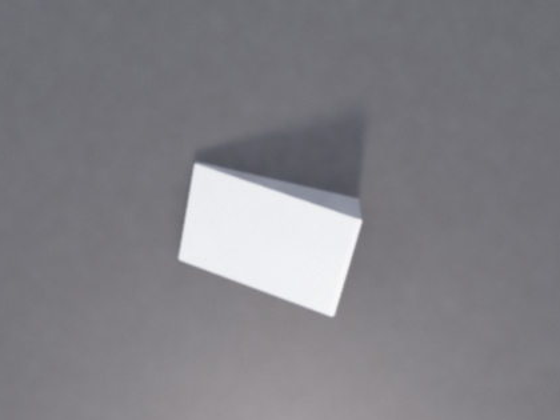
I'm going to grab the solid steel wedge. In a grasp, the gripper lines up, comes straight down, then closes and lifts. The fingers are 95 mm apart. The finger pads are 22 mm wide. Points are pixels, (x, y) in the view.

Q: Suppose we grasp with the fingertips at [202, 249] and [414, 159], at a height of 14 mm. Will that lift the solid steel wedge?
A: No.
